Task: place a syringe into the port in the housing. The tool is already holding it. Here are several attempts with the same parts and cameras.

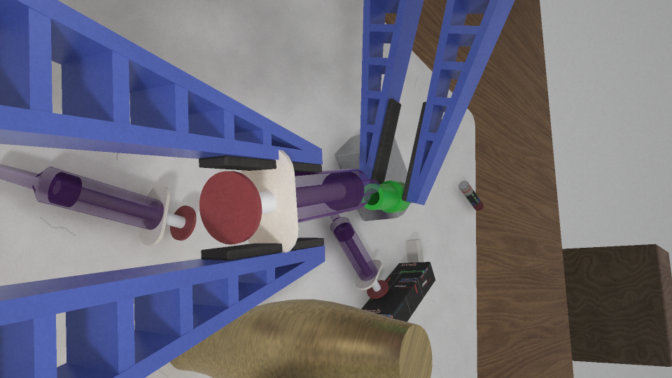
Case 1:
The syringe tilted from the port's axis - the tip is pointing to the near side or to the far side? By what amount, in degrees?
3° to the far side
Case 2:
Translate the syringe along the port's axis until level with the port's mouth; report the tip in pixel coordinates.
(382, 186)

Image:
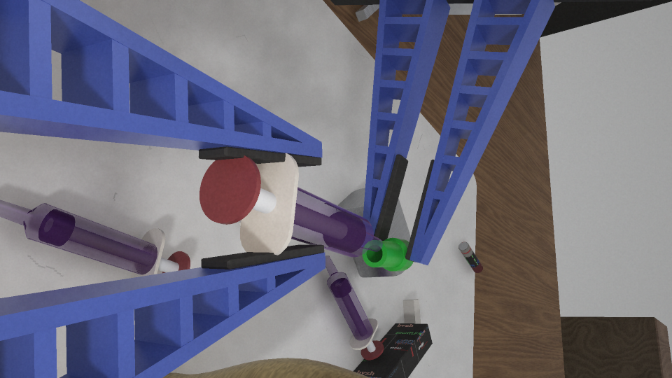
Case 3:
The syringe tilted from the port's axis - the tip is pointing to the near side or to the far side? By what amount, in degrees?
0°
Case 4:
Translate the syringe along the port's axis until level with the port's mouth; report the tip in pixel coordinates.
(380, 245)

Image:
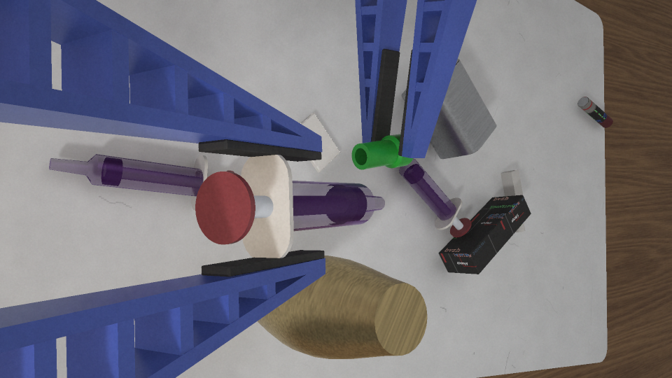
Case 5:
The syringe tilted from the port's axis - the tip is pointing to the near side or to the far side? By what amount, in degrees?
20° to the far side
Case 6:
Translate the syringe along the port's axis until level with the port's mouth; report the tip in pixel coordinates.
(387, 201)

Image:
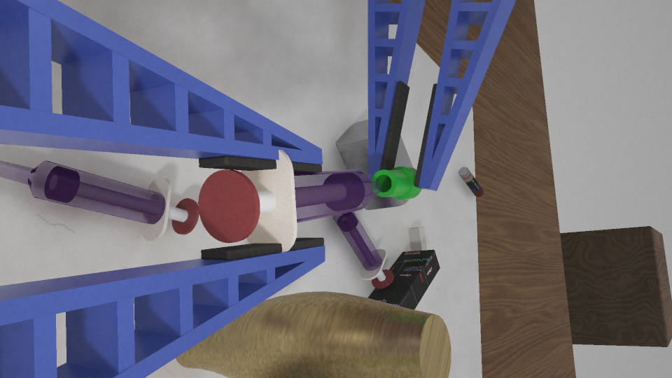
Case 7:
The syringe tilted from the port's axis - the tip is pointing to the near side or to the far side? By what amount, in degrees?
1° to the far side
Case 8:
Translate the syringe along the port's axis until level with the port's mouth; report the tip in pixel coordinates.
(378, 187)

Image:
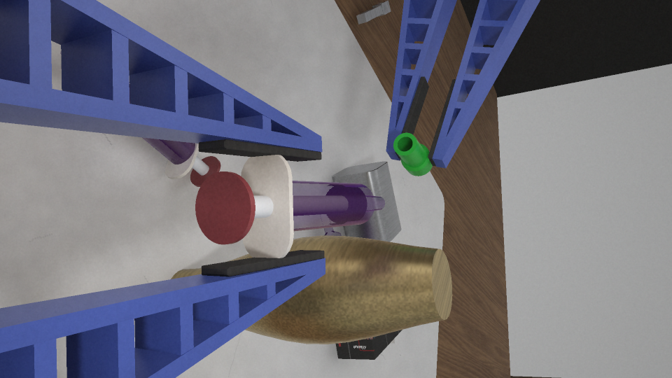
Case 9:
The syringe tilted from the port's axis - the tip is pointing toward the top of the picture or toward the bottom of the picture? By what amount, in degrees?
14° up
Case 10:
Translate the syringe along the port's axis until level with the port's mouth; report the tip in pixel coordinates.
(397, 217)

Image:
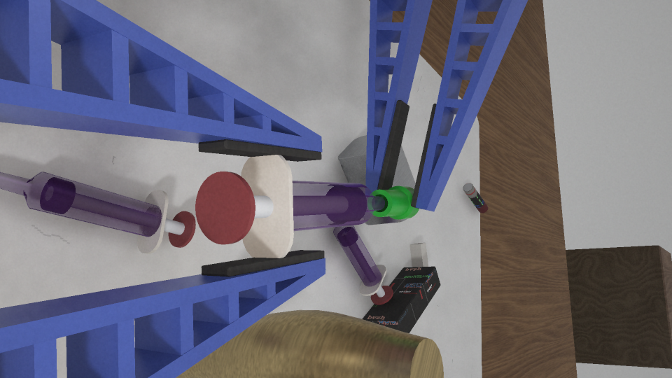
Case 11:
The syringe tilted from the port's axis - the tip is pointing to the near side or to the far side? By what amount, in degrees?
0°
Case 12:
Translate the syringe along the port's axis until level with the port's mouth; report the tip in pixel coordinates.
(379, 203)

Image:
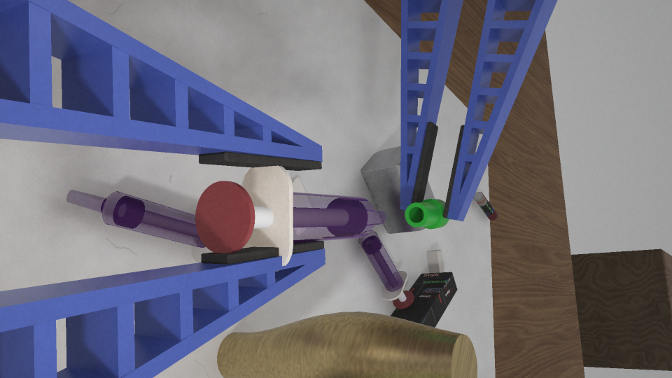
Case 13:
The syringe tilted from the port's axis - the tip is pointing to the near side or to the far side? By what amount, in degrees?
0°
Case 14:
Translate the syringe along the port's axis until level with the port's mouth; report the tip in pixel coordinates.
(410, 215)
